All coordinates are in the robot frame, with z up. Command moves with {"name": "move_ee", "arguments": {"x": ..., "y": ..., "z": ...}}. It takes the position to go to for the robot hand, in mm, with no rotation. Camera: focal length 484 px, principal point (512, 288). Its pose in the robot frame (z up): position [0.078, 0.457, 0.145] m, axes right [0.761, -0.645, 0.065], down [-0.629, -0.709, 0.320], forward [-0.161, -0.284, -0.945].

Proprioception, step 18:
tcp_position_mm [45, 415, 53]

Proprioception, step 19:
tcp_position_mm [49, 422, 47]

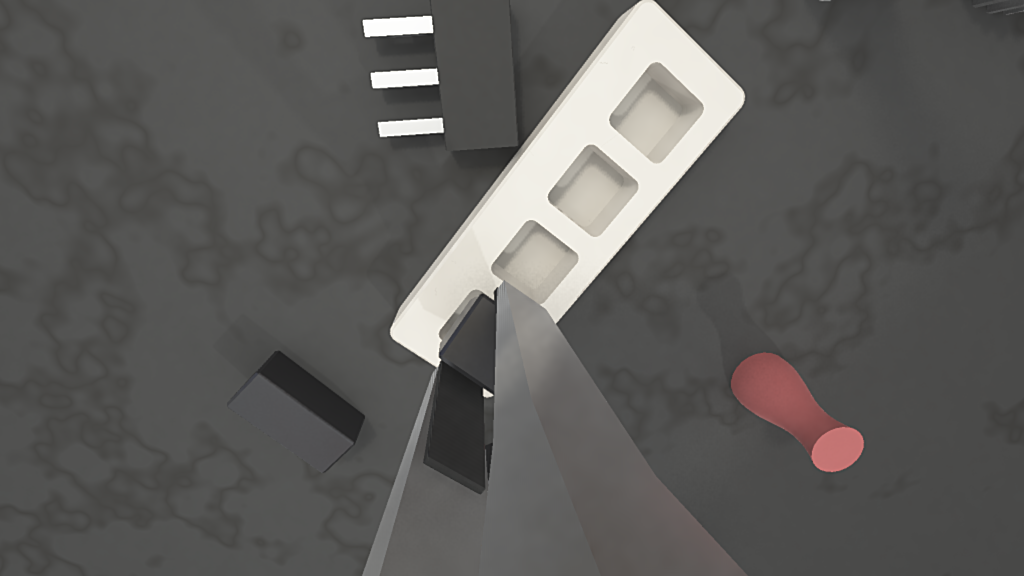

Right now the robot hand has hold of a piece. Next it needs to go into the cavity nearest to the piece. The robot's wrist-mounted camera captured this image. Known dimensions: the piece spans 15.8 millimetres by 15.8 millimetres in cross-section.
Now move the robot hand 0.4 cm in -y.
{"name": "move_ee", "arguments": {"x": 49, "y": 418, "z": 47}}

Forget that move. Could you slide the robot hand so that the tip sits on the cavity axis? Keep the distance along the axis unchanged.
{"name": "move_ee", "arguments": {"x": 49, "y": 421, "z": 47}}
